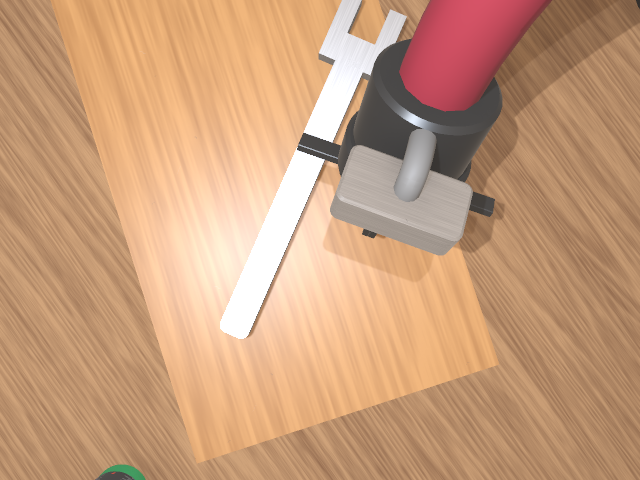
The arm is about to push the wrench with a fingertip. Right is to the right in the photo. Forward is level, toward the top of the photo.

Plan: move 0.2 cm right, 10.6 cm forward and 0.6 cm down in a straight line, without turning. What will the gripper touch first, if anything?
Nothing
